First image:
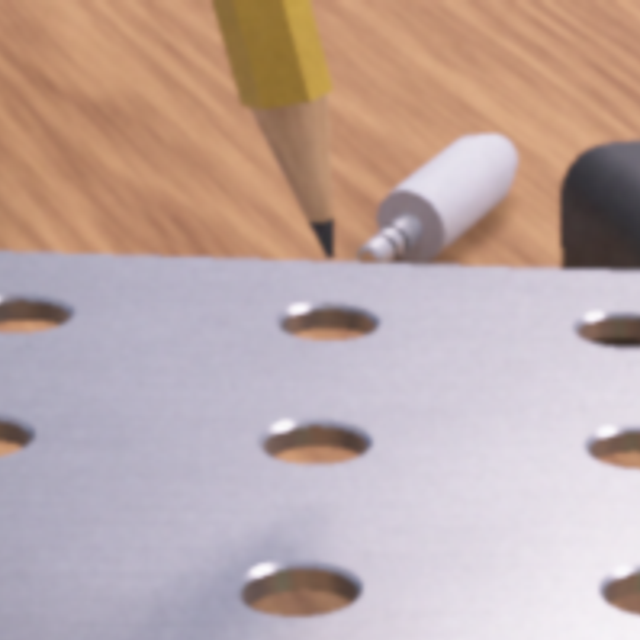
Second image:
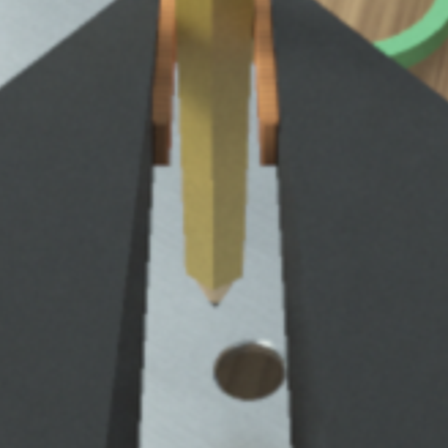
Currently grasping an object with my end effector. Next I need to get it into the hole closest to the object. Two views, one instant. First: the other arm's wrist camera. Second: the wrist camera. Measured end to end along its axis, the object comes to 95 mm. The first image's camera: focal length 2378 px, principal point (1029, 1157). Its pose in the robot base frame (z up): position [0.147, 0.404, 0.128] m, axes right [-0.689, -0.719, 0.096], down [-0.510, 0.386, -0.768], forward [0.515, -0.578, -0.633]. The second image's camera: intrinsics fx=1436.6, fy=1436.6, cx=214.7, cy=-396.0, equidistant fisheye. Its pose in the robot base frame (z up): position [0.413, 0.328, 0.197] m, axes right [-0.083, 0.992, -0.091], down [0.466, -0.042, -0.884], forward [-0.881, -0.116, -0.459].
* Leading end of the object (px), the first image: (330, 257)
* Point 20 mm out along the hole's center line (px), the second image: (237, 277)
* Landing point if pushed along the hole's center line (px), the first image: (346, 434)
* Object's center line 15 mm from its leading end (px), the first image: (275, 53)
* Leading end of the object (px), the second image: (215, 304)

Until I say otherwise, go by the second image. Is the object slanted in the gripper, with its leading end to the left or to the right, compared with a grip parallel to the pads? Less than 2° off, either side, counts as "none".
none

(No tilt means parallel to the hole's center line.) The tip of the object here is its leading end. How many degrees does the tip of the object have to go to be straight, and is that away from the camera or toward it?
12°, toward the camera

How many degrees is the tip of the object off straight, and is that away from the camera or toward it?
12°, away from the camera
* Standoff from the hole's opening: 14.5 mm

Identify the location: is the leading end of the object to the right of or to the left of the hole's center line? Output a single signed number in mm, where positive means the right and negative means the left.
-2.9

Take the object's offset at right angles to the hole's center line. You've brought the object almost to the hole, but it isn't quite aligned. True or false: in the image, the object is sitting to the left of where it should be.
True
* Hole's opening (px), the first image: (315, 441)
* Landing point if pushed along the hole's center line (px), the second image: (226, 369)
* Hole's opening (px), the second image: (250, 369)

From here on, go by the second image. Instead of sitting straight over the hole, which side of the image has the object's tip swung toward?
Left

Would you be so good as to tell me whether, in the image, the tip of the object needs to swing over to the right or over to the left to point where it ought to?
It needs to swing 4° over to the right.
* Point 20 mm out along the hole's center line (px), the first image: (291, 192)

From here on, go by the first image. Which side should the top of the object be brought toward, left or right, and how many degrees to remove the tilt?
Right, 10°

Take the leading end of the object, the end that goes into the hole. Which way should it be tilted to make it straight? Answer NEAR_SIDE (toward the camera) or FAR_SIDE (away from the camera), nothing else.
FAR_SIDE

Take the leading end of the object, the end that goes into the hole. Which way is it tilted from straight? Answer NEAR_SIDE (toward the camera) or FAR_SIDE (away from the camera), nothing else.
NEAR_SIDE
